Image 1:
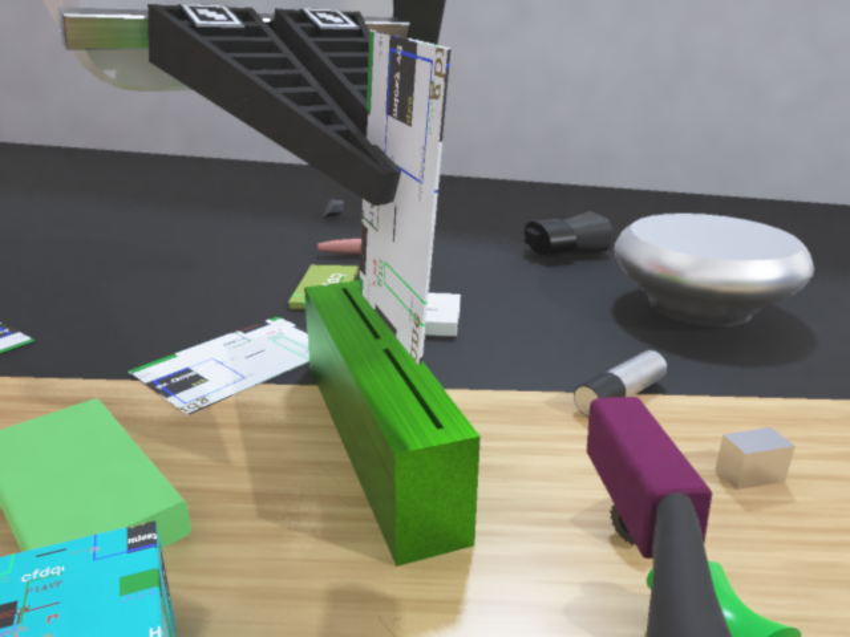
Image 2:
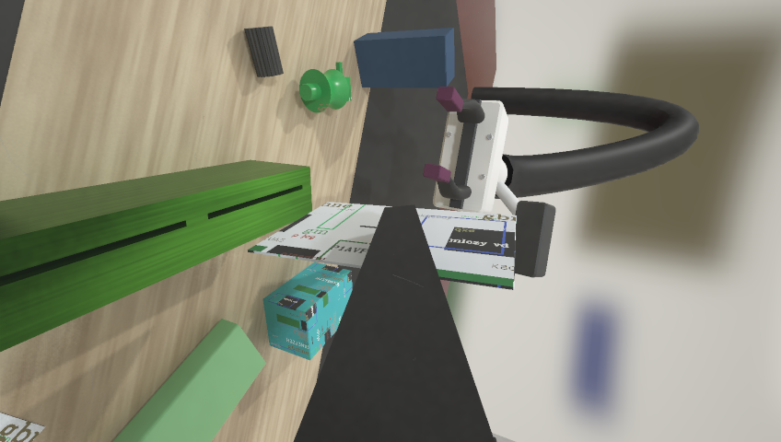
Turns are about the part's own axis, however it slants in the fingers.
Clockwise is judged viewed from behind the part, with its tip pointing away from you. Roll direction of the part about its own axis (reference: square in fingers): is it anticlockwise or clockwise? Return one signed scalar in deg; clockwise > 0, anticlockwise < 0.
13
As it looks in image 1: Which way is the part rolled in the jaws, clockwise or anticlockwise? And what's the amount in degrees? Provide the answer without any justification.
13 deg clockwise
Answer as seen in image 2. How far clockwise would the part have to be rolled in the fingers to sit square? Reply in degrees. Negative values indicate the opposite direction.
-13
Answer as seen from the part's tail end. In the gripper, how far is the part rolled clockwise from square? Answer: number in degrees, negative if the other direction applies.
13
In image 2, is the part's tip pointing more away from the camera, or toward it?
Away
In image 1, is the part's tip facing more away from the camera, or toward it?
Away
